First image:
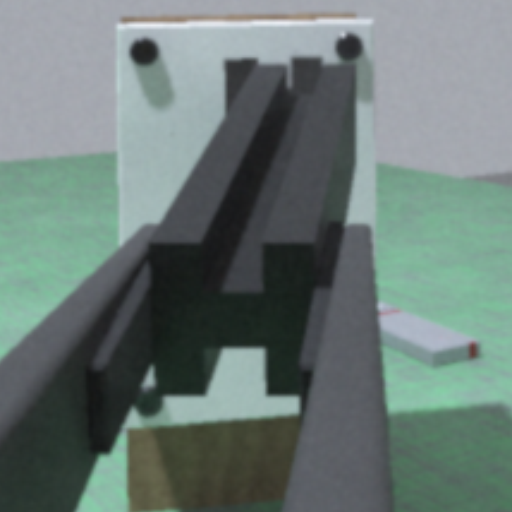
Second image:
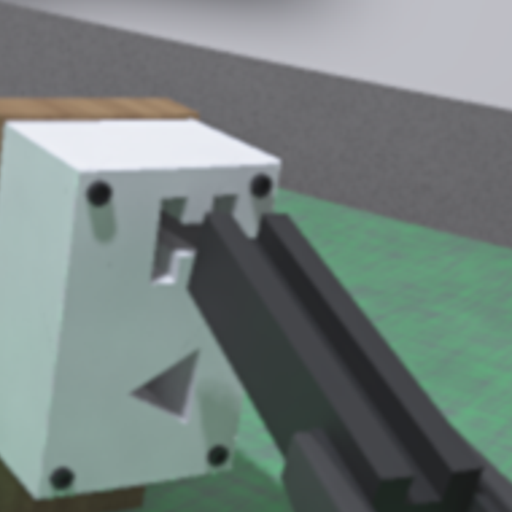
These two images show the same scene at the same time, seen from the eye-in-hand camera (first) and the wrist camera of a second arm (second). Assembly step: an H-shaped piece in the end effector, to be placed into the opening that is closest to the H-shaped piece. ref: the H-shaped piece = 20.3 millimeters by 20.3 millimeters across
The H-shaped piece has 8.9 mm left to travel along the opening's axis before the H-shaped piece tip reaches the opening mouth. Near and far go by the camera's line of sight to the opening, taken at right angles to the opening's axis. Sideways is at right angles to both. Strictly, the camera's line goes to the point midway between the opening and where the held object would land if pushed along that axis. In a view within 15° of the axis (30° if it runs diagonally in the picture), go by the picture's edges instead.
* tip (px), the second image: (236, 251)
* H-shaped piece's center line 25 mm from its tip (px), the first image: (294, 149)
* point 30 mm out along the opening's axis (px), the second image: (266, 282)
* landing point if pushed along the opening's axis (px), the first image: (303, 108)
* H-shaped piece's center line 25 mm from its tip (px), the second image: (275, 309)
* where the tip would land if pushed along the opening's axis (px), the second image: (216, 239)
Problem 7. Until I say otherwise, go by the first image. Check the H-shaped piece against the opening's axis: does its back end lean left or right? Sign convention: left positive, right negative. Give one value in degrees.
11
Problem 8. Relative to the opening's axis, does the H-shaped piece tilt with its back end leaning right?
no
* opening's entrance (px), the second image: (195, 238)
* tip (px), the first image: (307, 112)
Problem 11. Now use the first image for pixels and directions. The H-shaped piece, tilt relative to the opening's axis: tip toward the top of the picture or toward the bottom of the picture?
up
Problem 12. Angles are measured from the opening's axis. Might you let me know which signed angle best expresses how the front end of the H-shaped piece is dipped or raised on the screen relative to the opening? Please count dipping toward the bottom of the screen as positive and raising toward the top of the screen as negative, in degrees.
-11°
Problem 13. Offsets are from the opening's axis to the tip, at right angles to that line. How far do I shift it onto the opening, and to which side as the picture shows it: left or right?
6.0 mm to the left
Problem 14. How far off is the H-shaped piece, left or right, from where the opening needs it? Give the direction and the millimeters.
6.0 mm right
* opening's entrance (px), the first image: (275, 107)
